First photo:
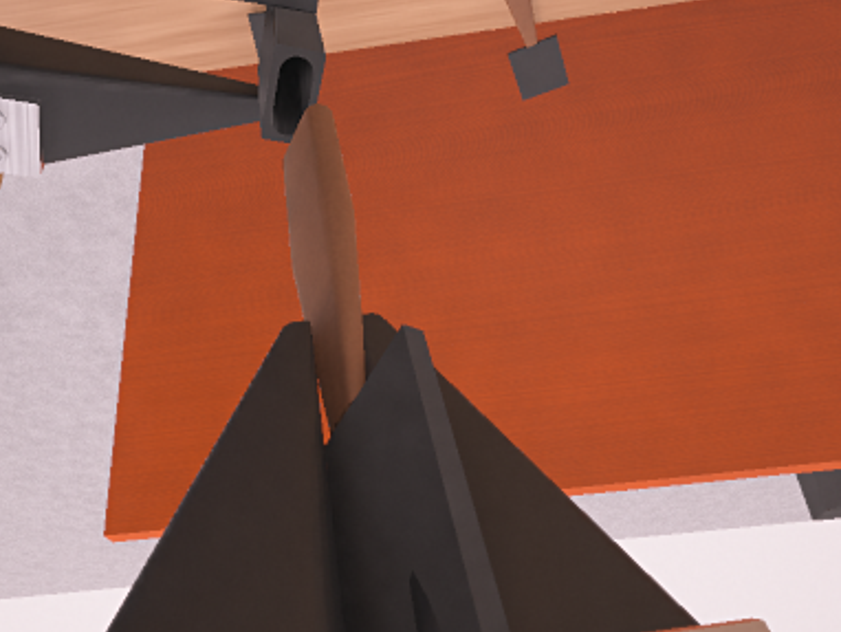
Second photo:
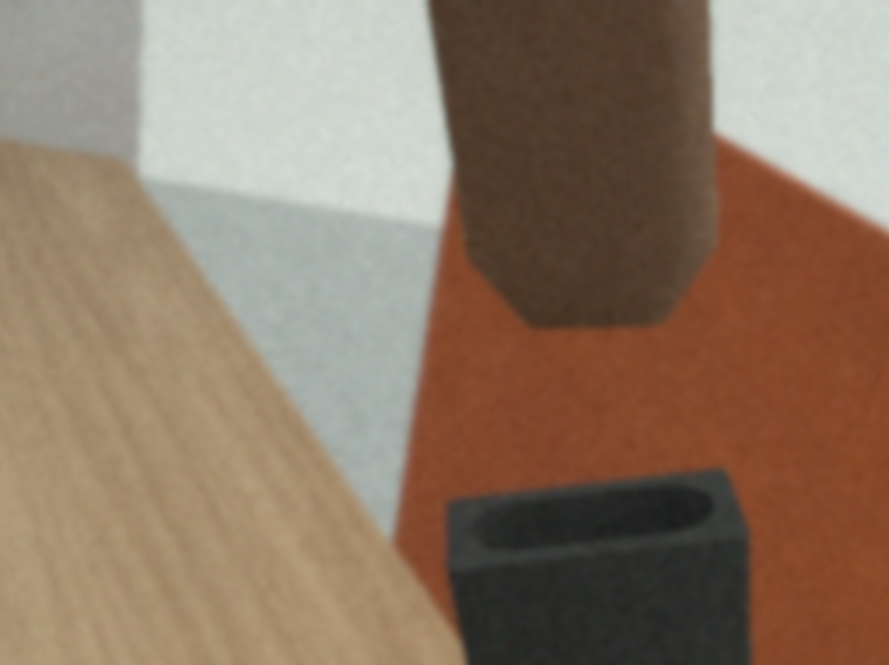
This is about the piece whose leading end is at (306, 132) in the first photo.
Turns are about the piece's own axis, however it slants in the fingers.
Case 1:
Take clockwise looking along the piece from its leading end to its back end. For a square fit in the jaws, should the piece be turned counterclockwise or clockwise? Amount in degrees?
30° clockwise

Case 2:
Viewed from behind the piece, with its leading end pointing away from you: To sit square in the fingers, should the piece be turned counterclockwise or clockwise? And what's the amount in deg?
30° counterclockwise
